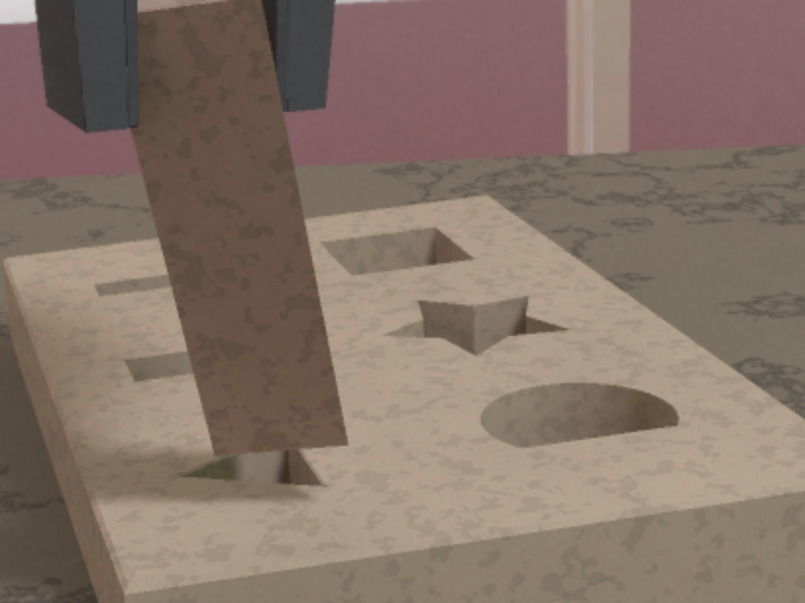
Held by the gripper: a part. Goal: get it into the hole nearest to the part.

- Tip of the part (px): [283, 425]
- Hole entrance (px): [262, 463]
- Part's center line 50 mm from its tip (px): [232, 196]
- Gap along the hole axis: 14 mm
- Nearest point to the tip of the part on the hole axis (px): [258, 395]
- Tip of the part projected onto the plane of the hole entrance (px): [288, 496]
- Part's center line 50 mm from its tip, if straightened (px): [266, 150]

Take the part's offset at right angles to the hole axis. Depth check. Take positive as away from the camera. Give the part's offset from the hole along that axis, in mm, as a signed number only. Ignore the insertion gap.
-16

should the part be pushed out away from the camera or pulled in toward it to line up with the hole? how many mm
pushed out away from the camera, 16 mm

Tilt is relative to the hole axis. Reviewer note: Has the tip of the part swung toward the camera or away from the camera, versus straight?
The tip has swung 19° away from the camera.

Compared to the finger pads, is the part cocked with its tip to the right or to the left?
Right

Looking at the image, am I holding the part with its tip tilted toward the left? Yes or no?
No

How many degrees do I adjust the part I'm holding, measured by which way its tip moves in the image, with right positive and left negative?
-7°

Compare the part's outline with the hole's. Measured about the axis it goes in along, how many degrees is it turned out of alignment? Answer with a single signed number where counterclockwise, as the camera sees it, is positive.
+10 degrees

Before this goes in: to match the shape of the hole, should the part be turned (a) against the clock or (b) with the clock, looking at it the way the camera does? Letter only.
b
